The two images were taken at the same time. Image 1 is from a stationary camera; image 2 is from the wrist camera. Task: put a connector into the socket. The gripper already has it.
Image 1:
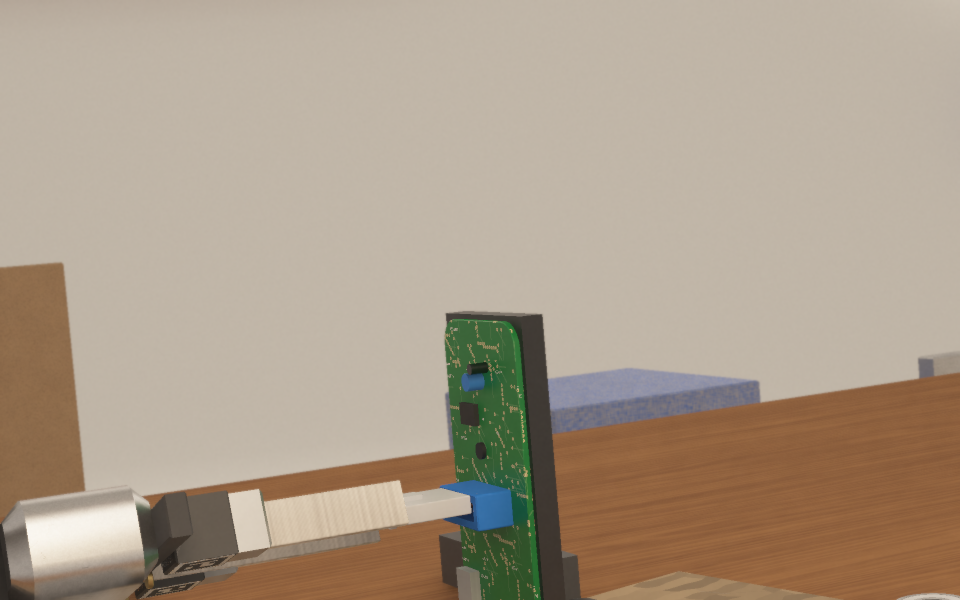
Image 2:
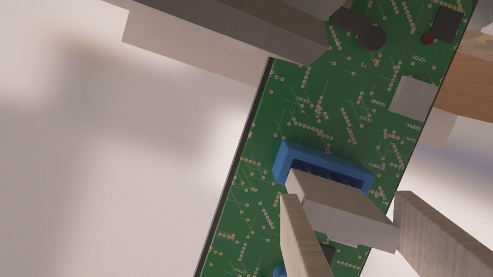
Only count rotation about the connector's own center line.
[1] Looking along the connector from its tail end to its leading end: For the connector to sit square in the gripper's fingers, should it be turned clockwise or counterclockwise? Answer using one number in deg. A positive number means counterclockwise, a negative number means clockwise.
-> 19
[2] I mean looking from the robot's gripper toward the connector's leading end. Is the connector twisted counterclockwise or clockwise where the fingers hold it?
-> Clockwise
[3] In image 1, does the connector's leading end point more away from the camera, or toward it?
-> Away
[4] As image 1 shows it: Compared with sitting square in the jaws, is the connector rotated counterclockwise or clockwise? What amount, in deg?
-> 19 degrees clockwise
